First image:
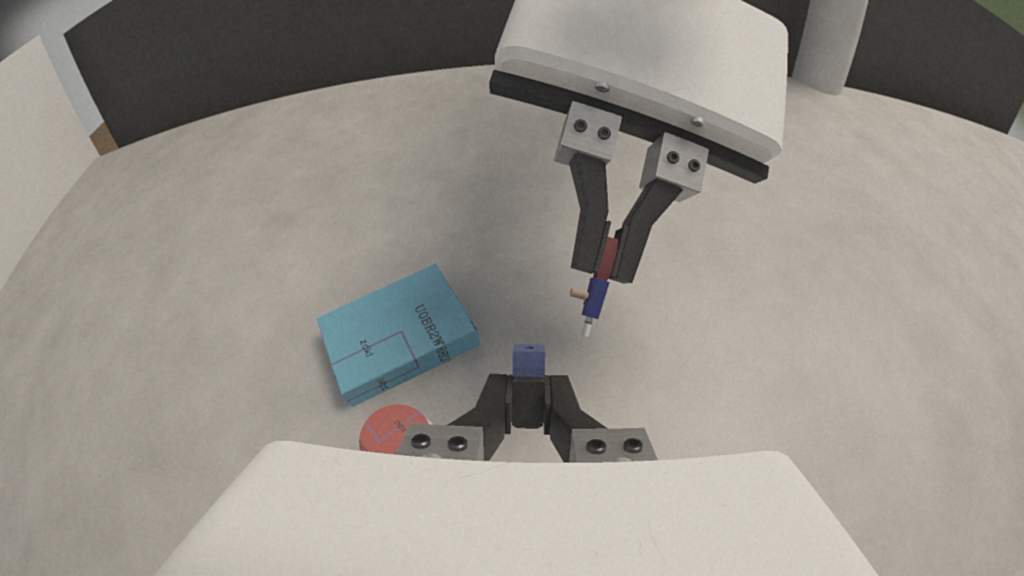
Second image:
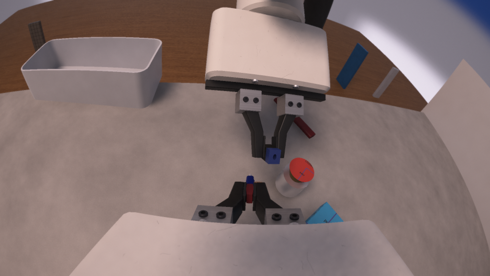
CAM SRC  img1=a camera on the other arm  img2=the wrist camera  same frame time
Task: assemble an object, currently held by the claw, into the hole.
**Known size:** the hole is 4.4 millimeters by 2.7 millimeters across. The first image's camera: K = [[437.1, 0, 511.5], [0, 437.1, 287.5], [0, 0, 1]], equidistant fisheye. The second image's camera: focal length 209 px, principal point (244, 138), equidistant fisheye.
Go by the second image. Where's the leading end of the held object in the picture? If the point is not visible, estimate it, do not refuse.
(250, 176)
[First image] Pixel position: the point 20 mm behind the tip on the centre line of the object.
(600, 276)
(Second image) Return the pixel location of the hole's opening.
(274, 157)
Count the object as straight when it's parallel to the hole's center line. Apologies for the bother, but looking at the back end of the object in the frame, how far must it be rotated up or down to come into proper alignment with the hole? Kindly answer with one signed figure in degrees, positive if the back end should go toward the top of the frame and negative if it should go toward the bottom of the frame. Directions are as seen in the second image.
+3.9°
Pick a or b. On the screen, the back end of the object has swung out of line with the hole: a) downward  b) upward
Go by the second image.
a
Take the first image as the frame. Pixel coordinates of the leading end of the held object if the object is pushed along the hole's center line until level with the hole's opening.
(584, 339)
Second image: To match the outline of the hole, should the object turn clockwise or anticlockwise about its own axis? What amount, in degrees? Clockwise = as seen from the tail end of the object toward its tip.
Hard to tell from this view: probably between 39.0° clockwise and 4.0° anticlockwise. A closer look or another angle would help.
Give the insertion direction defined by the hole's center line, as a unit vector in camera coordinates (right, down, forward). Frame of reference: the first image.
[-0.01, 1.00, 0.07]
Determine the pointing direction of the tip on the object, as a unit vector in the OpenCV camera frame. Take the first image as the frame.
[-0.27, 0.96, -0.01]
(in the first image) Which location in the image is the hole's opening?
(529, 347)
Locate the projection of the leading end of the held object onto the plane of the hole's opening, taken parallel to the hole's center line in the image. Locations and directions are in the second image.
(249, 175)
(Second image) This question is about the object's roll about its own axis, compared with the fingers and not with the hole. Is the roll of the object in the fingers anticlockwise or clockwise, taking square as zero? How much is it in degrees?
Can't tell exactly from this view: probably between 31.0° clockwise and 13.0° anticlockwise. I'd look again from closer, or from another side.
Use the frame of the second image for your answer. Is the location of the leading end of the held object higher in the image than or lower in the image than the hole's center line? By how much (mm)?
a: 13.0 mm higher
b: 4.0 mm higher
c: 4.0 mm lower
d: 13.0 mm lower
d
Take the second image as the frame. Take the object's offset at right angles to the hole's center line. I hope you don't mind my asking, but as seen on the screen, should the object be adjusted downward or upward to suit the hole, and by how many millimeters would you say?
Upward, 13.0 mm
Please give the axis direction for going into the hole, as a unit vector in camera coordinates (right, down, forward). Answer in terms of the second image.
[-0.23, -0.17, 0.96]
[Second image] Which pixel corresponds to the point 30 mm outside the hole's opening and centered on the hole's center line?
(291, 169)
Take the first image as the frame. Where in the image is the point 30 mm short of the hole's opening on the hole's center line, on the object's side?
(530, 244)
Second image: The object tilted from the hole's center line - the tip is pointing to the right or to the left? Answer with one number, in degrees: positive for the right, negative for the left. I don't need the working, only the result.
+15.1
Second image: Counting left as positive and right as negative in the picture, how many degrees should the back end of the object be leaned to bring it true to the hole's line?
-15.1°
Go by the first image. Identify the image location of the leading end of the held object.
(584, 335)
